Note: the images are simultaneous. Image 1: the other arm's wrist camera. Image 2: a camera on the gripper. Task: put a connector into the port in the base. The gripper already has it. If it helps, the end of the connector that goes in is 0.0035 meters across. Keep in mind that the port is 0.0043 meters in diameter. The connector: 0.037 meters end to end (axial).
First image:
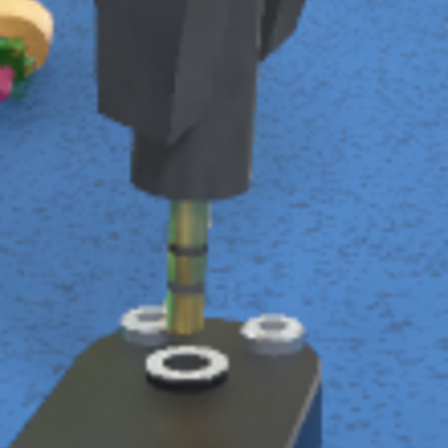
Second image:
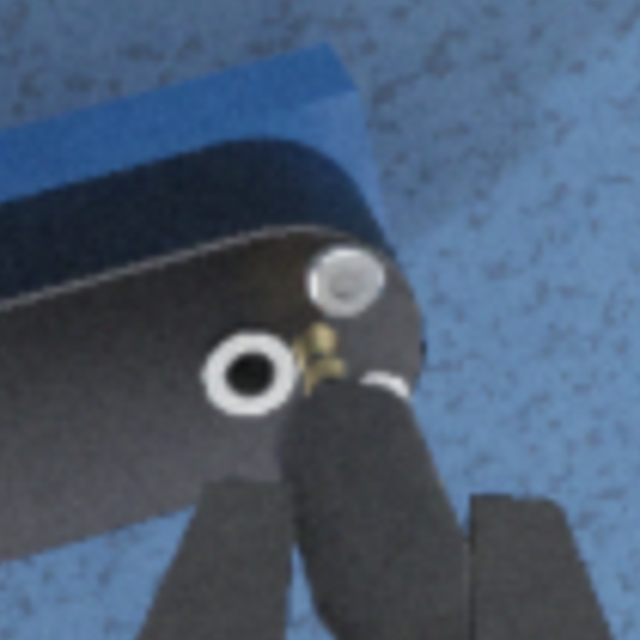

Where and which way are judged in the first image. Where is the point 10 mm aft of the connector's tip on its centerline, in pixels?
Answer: (188, 225)
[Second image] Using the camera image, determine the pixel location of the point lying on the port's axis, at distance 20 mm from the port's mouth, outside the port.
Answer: (288, 513)
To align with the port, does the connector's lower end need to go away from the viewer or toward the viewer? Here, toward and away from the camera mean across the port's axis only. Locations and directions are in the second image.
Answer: away
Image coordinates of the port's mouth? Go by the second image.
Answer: (250, 374)
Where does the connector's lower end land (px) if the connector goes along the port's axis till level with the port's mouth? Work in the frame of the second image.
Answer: (313, 338)
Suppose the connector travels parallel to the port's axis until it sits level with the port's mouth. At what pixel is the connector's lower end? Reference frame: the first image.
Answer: (184, 338)
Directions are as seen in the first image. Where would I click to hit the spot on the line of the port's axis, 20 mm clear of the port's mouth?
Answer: (183, 138)
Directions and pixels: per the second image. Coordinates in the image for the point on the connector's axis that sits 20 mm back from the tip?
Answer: (363, 492)
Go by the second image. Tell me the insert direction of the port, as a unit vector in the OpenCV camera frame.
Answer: [-0.20, -0.39, 0.90]
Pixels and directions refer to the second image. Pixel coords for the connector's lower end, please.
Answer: (315, 342)
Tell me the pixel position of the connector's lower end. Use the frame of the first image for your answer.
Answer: (184, 330)
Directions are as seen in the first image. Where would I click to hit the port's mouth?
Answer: (186, 362)
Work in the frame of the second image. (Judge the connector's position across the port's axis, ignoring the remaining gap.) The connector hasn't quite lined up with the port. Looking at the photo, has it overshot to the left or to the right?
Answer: It has overshot to the right.
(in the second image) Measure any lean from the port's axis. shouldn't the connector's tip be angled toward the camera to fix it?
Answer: no
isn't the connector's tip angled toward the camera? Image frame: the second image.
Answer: yes
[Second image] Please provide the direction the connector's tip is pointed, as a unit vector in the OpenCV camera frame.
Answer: [-0.20, -0.44, 0.87]
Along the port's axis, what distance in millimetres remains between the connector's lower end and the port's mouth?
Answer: 1 mm
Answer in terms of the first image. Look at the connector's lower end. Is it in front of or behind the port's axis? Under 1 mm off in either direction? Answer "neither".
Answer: behind
